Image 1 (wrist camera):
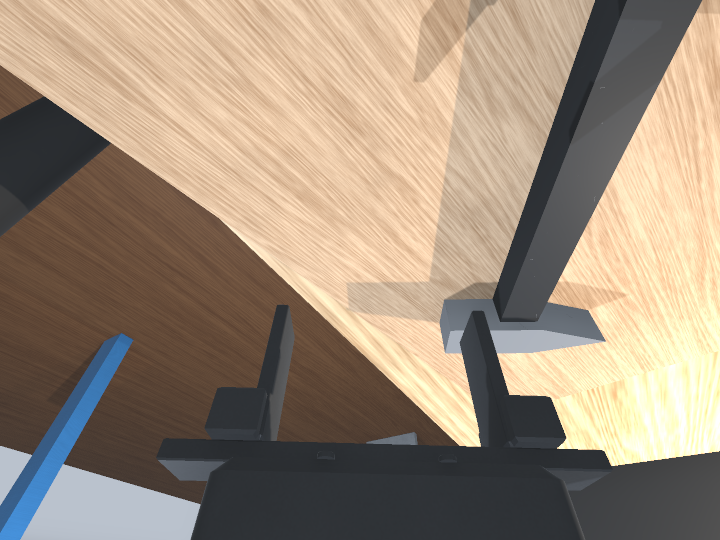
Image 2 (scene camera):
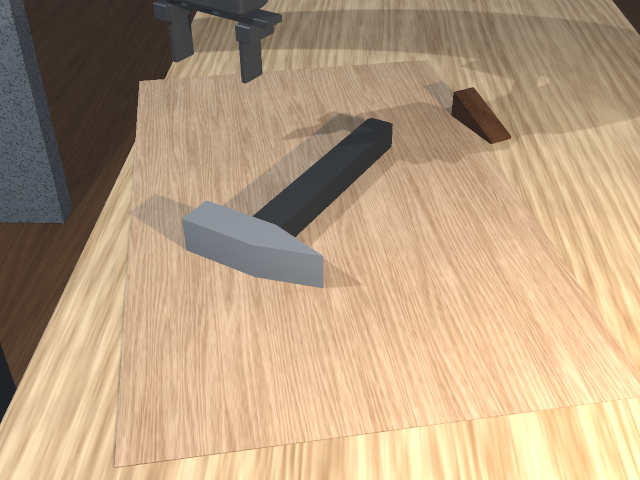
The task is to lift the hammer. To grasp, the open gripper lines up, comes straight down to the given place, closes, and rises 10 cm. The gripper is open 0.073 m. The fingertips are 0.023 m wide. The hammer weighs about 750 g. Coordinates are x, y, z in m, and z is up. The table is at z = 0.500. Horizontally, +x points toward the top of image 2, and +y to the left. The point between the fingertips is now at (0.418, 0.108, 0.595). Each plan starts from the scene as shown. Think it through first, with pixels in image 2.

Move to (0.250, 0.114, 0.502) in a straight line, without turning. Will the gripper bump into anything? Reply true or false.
Path of the gripper's tip: (217, 68) to (195, 273)
Height above the table: 0.095 m to 0.002 m
After 0.134 m, a finger hits the hammer at (230, 227).
Answer: true

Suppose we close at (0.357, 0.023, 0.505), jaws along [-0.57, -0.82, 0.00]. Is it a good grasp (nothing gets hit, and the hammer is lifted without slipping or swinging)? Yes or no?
Open fingertips: (282, 181) and (351, 206)
Their height above the table: 0.005 m
Way in: clear.
The fingers overlap it by 0.018 m from their tips.
Width at the pads: 0.028 m
Once gripped, the pads press on it about 5° from head-on.
Weight: about 750 g
Center of mass: (254, 235), 0.090 m horizontally from the middle of where it's gripped
That's more twist than the pads can resist.
Answer: No

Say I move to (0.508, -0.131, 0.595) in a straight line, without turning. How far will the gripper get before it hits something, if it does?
Path of the gripper's tip: (217, 68) to (476, 28)
Height above the table: 0.095 m to 0.095 m
Nothing is in the way.
Answer: All the way

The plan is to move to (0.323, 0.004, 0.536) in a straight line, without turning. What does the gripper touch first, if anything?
Path of the gripper's tip: (217, 68) to (338, 184)
Height above the table: 0.095 m to 0.036 m
Nothing is in the way.
Answer: Nothing

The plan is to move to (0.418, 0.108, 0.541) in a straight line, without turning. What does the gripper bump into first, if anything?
Path of the gripper's tip: (217, 68) to (222, 124)
Height above the table: 0.095 m to 0.041 m
Nothing is in the way.
Answer: Nothing
